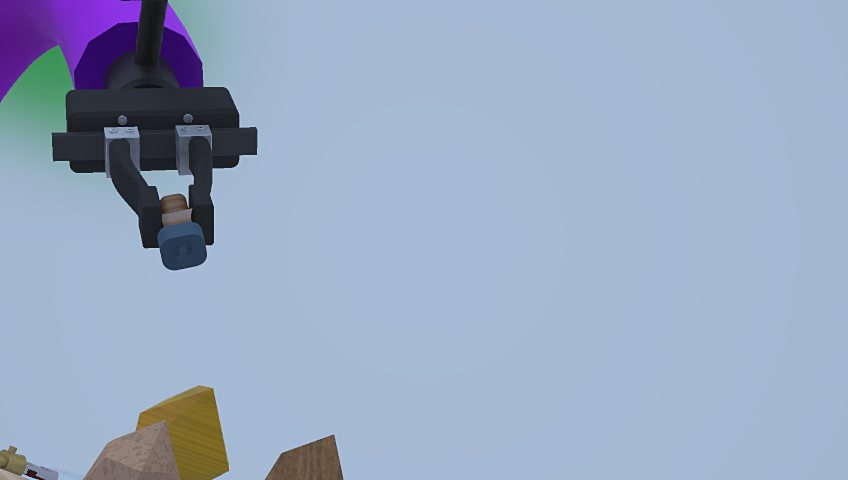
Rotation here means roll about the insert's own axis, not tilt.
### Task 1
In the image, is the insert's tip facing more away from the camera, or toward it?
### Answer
Toward

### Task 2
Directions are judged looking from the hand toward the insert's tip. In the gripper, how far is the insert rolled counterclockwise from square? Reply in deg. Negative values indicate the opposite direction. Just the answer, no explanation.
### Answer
-10
